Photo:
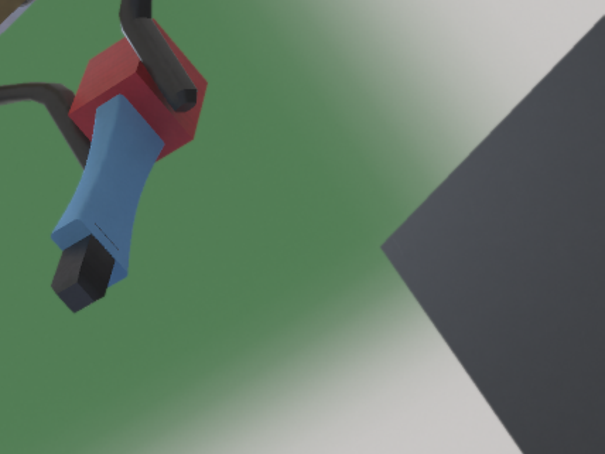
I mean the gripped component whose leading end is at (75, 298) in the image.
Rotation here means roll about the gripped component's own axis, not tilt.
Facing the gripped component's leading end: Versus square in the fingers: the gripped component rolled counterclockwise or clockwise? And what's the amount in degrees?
clockwise, 9 degrees
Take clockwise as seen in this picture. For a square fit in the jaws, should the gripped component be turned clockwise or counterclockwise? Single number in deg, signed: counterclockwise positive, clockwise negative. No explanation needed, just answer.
9
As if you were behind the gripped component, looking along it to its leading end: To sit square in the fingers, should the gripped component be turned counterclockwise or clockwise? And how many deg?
clockwise, 9 degrees
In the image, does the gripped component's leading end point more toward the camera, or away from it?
toward
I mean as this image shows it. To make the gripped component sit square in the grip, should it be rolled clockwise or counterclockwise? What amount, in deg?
counterclockwise, 9 degrees
